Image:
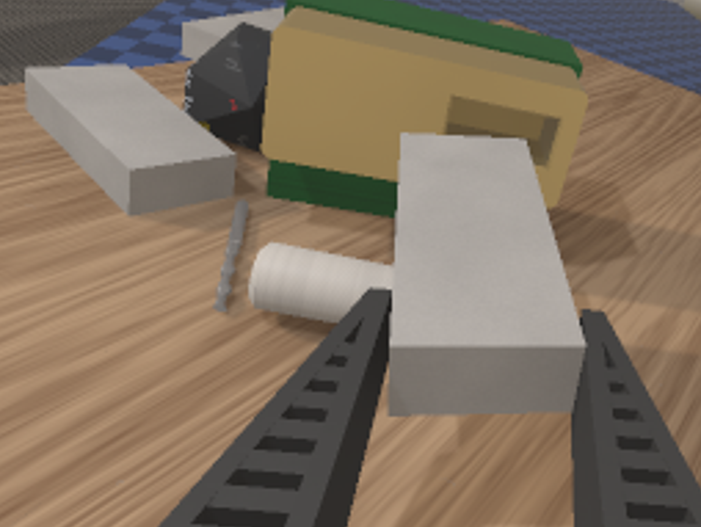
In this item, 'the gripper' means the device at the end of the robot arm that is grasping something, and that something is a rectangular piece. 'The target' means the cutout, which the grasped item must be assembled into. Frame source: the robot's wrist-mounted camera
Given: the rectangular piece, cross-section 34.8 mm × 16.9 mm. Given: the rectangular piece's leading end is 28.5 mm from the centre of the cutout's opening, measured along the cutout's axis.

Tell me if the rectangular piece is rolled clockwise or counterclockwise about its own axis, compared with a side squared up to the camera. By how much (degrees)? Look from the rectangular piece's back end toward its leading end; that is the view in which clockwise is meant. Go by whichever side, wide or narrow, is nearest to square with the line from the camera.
9° clockwise
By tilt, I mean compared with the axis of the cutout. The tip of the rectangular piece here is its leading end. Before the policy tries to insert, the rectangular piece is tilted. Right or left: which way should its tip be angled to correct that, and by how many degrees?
Right, 2 degrees
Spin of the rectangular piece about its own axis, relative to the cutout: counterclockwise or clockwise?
counterclockwise
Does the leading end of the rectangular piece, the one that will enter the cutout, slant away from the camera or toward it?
toward
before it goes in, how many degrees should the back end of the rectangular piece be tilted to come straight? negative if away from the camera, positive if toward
+3°
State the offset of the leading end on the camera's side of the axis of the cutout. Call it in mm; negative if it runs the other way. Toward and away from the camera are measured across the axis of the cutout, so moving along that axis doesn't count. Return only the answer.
4.5
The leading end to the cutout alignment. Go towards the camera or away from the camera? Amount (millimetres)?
4.5 mm away
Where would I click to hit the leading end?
[462, 162]
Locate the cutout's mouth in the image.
[501, 134]
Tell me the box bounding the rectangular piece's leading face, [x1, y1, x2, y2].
[399, 132, 525, 190]
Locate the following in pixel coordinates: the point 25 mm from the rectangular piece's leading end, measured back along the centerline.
[467, 207]
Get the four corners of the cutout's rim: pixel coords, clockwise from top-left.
[453, 98], [560, 120], [546, 168], [442, 148]
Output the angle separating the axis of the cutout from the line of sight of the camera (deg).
23
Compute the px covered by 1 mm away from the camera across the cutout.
2.8
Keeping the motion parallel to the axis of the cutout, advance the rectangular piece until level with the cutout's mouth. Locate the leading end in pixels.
[460, 125]
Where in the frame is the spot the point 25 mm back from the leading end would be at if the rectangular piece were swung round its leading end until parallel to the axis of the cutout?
[464, 203]
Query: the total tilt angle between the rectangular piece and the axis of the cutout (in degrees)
3
